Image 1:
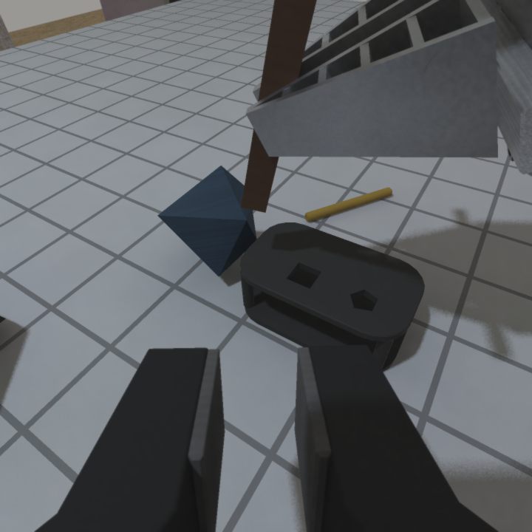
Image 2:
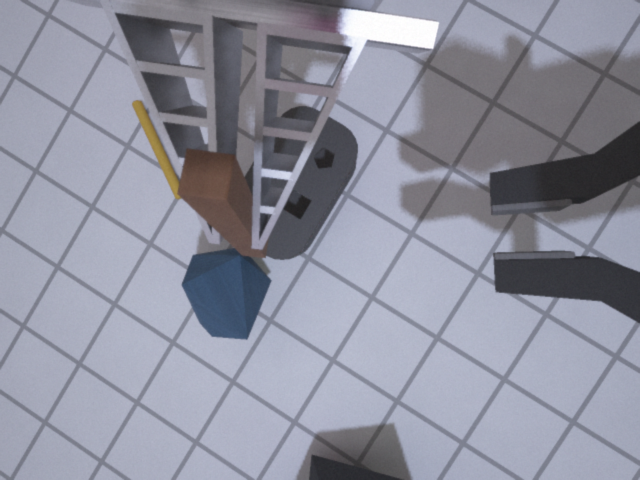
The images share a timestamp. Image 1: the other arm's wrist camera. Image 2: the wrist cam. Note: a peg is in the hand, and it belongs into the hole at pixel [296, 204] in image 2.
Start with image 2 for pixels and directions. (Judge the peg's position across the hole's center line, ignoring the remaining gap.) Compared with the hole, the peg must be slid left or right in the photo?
Right
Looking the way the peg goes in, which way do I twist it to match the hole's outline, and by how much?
Clockwise, 24°
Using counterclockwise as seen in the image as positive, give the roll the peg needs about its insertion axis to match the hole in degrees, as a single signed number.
-24
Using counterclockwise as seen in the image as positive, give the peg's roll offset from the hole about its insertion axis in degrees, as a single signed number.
24
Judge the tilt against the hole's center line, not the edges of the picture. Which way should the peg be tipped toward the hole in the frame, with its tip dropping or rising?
rising
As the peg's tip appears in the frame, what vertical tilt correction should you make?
Tip tilted up
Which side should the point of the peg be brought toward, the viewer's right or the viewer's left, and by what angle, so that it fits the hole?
The viewer's right, 7°
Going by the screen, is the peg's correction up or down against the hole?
The correction is up on the screen.
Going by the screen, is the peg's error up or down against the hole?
The error is down on the screen.
